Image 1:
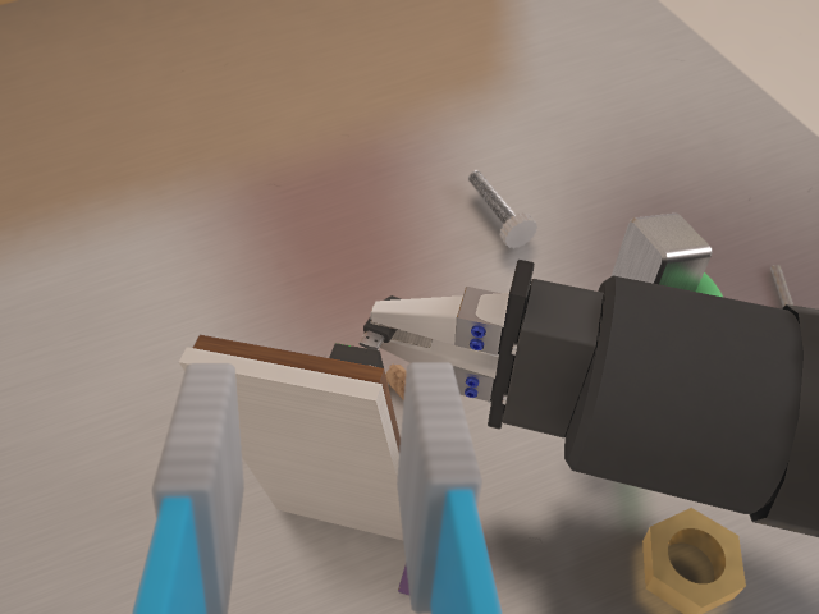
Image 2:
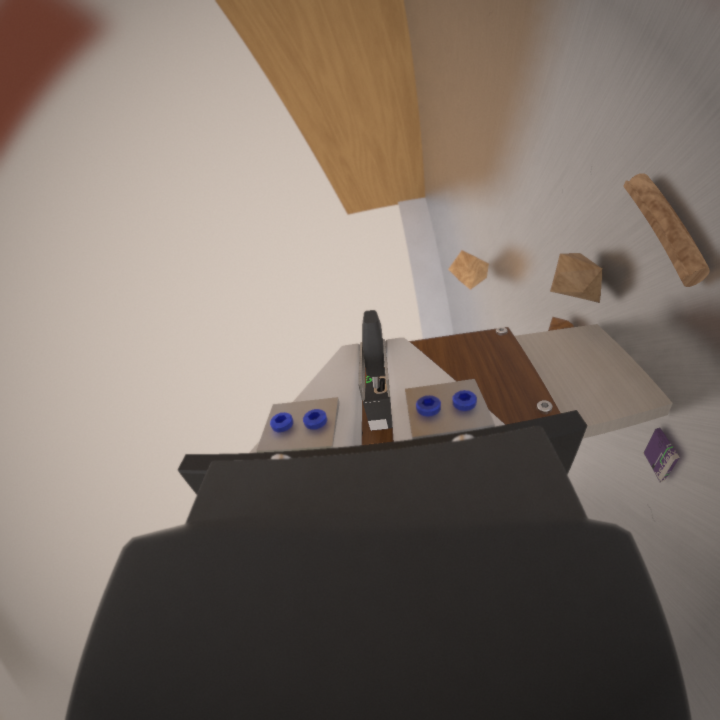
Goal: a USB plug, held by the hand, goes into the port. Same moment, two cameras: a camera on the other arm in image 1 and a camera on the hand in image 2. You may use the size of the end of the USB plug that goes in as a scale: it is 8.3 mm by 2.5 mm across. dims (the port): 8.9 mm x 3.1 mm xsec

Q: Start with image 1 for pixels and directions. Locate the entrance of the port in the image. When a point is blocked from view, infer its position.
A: (360, 355)

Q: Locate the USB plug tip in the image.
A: (367, 347)

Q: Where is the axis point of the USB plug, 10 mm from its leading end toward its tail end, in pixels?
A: (379, 329)

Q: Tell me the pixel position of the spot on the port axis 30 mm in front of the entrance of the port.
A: (382, 294)

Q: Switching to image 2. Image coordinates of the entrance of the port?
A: (381, 384)

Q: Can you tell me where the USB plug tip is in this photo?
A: (376, 380)

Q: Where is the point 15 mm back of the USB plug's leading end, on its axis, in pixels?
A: (373, 347)

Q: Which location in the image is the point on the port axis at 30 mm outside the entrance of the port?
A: (363, 310)

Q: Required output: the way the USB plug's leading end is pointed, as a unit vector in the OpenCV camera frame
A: [0.10, 0.76, 0.64]

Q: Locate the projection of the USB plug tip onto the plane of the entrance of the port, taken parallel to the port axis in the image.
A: (378, 388)

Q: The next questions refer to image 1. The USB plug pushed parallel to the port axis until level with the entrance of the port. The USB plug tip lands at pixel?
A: (365, 354)

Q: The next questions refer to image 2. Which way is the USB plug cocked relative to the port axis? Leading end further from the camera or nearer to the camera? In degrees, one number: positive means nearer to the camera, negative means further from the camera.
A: -10.3

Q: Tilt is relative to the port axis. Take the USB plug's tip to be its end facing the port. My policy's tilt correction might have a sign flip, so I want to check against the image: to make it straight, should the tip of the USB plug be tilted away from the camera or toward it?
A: The tip should be tilted toward the camera.

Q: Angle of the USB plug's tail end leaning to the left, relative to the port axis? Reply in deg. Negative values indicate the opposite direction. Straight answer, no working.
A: -6.3

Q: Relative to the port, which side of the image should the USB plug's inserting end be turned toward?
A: Right

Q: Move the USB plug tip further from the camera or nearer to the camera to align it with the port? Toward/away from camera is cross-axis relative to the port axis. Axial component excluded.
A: further

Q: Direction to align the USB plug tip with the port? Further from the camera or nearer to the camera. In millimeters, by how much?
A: 2.0 mm further

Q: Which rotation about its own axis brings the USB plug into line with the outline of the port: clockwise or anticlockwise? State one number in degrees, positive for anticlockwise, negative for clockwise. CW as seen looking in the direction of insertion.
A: -4.6
